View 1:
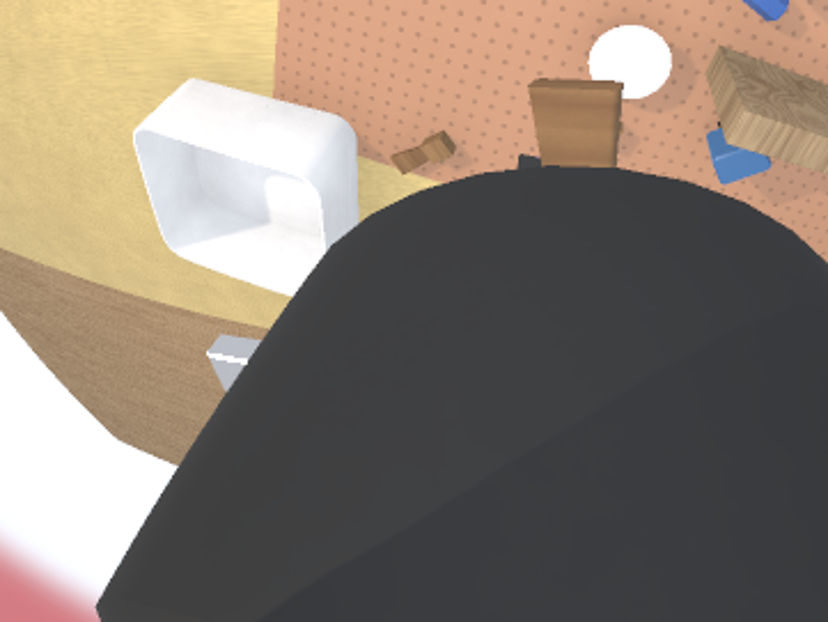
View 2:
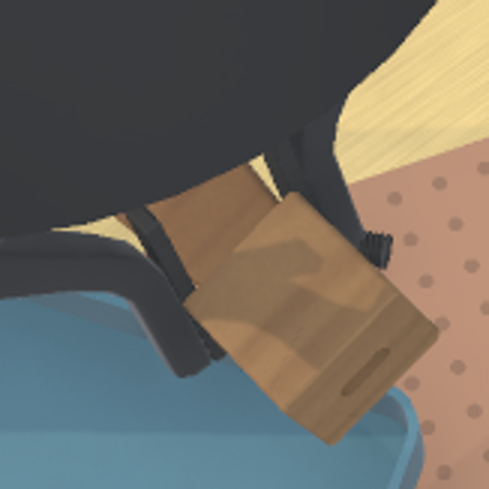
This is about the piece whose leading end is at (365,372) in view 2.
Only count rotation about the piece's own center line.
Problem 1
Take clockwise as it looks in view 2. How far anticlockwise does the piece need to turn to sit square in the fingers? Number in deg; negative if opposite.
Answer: -14.4

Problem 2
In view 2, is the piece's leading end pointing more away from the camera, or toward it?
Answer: toward

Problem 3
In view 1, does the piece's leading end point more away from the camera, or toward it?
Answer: away
